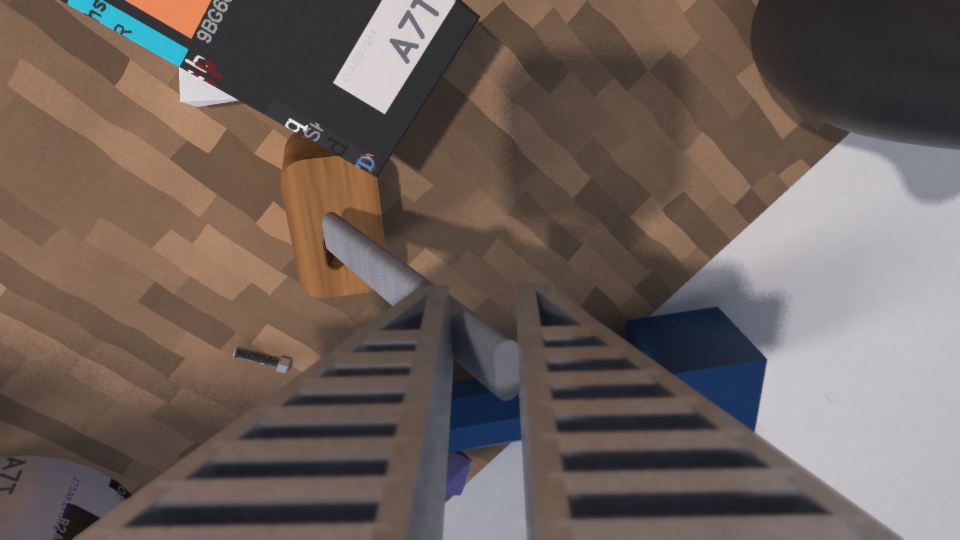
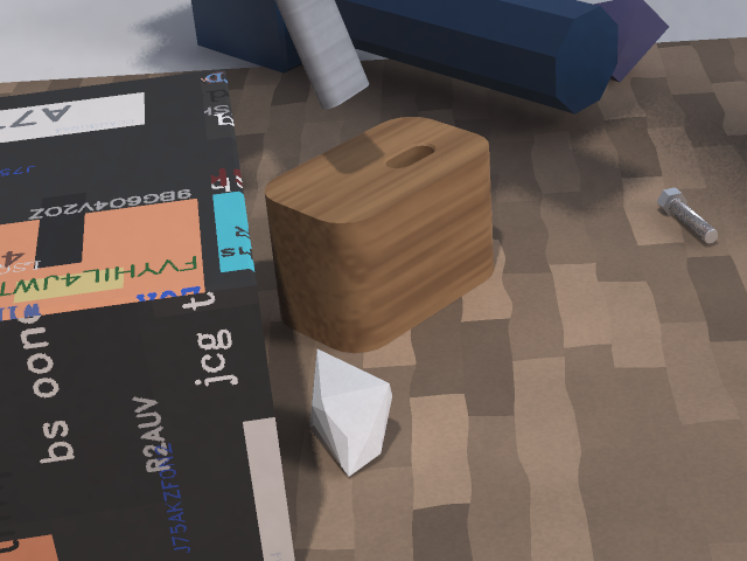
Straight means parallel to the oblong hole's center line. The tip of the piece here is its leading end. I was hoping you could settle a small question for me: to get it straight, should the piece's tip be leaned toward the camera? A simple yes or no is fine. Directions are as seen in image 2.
No
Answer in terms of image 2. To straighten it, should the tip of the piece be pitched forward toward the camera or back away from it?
The tip should be pitched back away from the camera.
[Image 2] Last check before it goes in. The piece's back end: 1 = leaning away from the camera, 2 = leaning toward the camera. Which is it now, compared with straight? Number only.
1
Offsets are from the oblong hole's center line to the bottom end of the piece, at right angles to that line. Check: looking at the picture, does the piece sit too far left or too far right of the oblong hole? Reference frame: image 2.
Too far left
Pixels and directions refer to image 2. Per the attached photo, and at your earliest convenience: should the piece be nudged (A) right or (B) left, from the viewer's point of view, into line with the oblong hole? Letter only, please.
A
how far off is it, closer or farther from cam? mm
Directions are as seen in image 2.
closer, 8.5 mm
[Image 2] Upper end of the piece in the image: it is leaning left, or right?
left
